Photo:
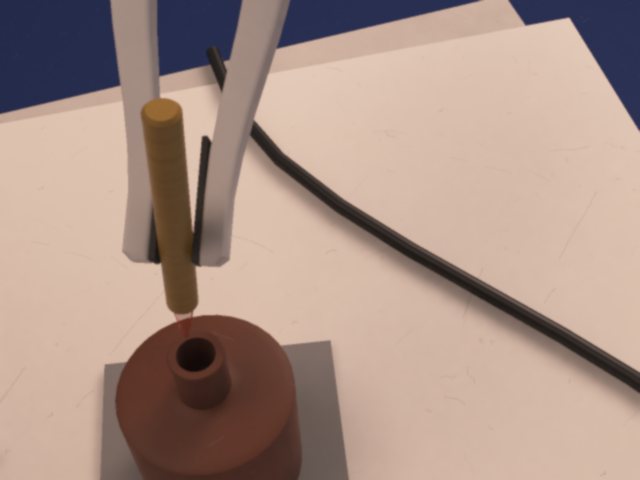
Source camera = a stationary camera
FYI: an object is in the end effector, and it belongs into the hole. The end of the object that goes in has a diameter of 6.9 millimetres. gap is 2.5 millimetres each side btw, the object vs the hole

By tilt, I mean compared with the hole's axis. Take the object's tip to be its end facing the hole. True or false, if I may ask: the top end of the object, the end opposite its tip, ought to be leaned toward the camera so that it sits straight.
False
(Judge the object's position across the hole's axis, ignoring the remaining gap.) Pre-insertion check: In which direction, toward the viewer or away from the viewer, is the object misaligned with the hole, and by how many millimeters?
Away from the viewer, 3.7 mm
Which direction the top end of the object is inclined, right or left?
It is inclined to the right.
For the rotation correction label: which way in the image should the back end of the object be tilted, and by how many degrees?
Left, 4.7°
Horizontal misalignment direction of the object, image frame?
left
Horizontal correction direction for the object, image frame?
right
